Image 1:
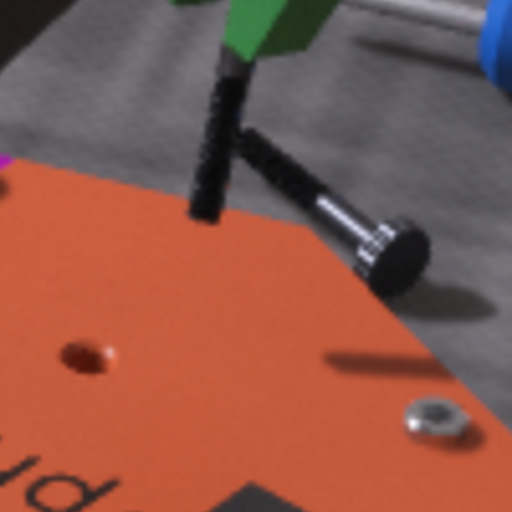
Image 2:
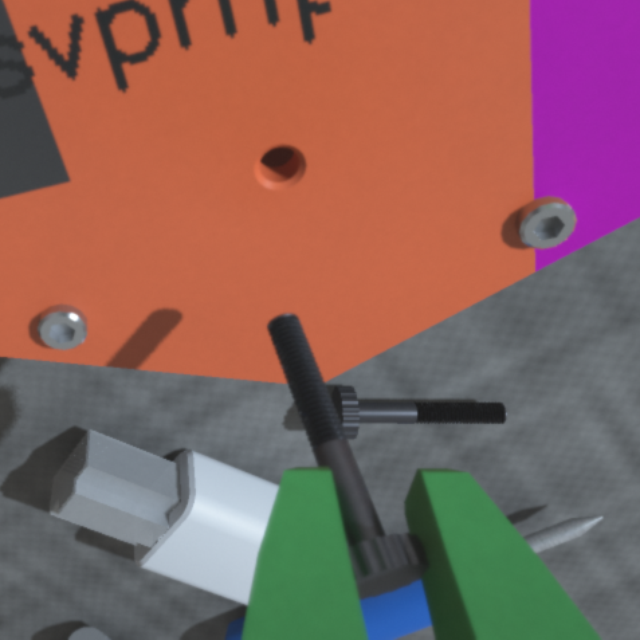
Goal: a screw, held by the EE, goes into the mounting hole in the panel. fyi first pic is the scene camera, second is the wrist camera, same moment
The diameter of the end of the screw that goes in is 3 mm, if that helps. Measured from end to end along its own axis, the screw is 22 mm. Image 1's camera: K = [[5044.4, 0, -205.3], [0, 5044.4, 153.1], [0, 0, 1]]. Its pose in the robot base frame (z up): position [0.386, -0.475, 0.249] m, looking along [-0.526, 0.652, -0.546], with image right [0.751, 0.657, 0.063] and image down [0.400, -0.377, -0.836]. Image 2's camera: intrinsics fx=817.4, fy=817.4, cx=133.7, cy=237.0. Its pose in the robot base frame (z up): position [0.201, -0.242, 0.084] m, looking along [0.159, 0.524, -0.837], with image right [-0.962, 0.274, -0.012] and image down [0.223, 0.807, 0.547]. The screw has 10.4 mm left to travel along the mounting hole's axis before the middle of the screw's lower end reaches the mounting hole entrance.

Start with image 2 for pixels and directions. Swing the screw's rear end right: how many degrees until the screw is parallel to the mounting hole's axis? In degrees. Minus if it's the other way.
-7

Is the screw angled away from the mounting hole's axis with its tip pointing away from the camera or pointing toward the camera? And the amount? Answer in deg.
toward, 20 degrees

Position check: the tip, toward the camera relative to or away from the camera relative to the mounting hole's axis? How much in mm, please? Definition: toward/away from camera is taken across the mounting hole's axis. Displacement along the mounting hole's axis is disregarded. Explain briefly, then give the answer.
Image 2: tip at x=282, y=322, mounting hole at x=280, y=167
Image 1: tip at x=202, y=219, mounting hole at x=88, y=357
Let g be the gap along the axis, d the offset away from image 2's camera, and s the offset to the right in image 2
s ≈ -3.1 mm
In image 2 it looks 13.0 mm out along the axis: 0.5 g + 0.87 d + 0.04 s = 13.0
In image 1 it looks 11.9 mm out along the axis: 0.82 g + 0.48 d + 0.32 s = 11.9
Solving: g = 10.4 mm, d = 9.1 mm
So: away, 9.1 mm
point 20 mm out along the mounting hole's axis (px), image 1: x=113, y=147
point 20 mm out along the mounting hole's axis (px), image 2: x=318, y=301
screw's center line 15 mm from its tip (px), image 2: x=344, y=483
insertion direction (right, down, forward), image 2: [0.01, -0.55, 0.84]
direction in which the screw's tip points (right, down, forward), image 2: [-0.20, -0.76, 0.62]
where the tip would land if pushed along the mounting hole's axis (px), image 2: x=267, y=255
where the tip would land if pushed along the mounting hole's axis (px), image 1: x=189, y=326
